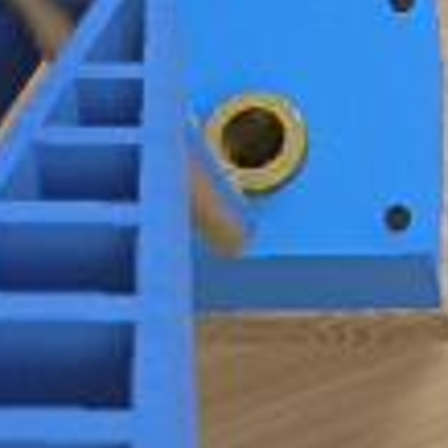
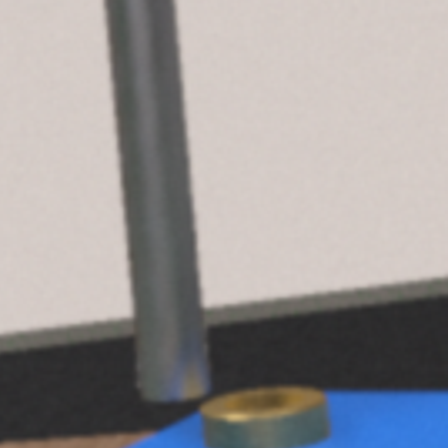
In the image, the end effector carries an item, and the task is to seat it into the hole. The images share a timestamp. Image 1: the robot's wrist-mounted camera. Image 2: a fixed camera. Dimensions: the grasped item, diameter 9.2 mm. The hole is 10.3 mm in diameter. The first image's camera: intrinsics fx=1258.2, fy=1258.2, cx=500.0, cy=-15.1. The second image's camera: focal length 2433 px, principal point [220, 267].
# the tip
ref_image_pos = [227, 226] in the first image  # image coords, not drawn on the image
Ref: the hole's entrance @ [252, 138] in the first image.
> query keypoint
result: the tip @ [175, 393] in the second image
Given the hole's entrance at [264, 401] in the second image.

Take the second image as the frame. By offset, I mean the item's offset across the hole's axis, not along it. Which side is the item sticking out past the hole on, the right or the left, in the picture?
left

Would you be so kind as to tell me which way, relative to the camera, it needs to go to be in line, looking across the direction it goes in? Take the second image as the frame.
Toward the camera

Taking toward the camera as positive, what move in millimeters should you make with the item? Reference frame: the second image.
9.0 mm

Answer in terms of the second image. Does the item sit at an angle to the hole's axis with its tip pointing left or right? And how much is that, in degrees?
left, 1°

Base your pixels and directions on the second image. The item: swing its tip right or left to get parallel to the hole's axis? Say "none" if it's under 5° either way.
none

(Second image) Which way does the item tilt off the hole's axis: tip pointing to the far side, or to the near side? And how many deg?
0°
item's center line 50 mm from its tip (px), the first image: [142, 111]
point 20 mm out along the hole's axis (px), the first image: [228, 92]
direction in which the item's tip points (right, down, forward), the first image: [0.00, 0.44, 0.90]
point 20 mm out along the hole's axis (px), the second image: [248, 246]
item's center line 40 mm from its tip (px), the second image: [147, 88]
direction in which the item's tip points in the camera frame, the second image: [0.09, 0.99, 0.14]
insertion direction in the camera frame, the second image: [0.10, 0.99, 0.14]
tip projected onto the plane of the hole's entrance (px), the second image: [175, 396]
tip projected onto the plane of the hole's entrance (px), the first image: [228, 226]
